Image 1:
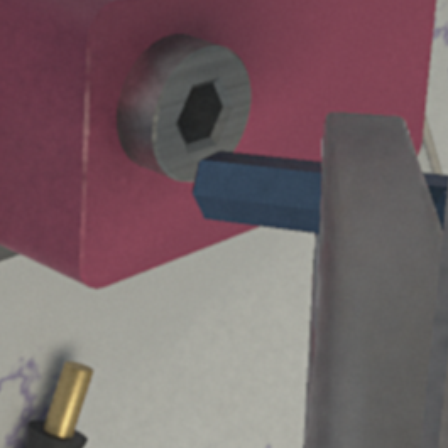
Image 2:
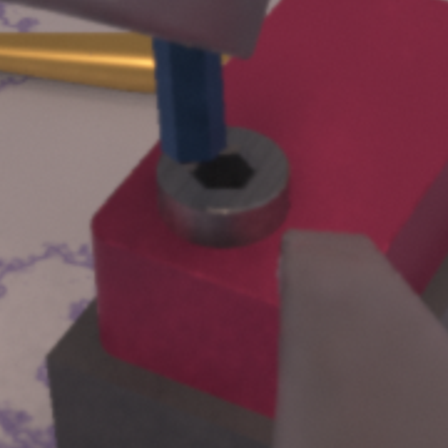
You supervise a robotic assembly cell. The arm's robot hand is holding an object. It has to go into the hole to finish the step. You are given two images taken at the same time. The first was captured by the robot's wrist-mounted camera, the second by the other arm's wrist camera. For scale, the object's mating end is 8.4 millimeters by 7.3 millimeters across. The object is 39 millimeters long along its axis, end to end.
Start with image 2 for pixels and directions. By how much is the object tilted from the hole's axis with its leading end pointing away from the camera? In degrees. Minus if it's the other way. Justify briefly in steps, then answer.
Leading end at (194, 152)
10 mm back along its center line: (189, 78)
If it were straight, that would be at (192, 88)
The difference has a component of 11.6 px farther from the camera
At about 5.06 px/mm, that's 11.6 / 5.06 = 2.3 mm
Its rear end leans asin(2.3 / 10) = 13° that way, so its leading end points closer to the camera
Final answer: -13

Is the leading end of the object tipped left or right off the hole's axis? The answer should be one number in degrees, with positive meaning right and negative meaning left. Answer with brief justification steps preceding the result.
Leading end at (194, 152)
10 mm back along its center line: (189, 78)
If it were straight, that would be at (192, 88)
The difference has a component of 3.6 px left
At about 8.19 px/mm, that's 3.6 / 8.19 = 0.4 mm
Its rear end leans asin(0.4 / 10) = 2° that way, so its leading end points right
Final answer: +2

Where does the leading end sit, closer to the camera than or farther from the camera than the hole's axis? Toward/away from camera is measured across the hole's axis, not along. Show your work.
Image 2: leading end at (194, 152), hole at (223, 166)
Image 1: leading end at (208, 184), hole at (205, 115)
Let g be the gap along the axis, d the offset away from image 2's camera, and s the offset to the right in image 2
s ≈ -3.8 mm
In image 2 it looks 1.8 mm out along the axis: 0.76 g + 0.64 d + 0.01 s = 1.8
In image 1 it looks 7.5 mm across the axis (down is positive): -0.81 d + 0.58 s = 7.5
Solving: g = 12.5 mm, d = -12.0 mm
Final answer: closer

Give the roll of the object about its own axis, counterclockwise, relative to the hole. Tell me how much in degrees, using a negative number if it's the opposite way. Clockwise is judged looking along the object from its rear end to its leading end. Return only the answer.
0
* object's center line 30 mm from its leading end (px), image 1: (439, 211)
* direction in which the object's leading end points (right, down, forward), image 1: [-0.87, -0.07, 0.48]
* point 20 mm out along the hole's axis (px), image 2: (222, 45)
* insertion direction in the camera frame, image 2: [-0.01, 0.66, 0.75]
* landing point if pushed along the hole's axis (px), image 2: (196, 225)
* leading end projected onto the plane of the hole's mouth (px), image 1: (134, 154)

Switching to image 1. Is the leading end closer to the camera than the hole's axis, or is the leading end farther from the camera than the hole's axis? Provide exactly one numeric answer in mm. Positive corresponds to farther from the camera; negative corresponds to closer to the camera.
-9.8
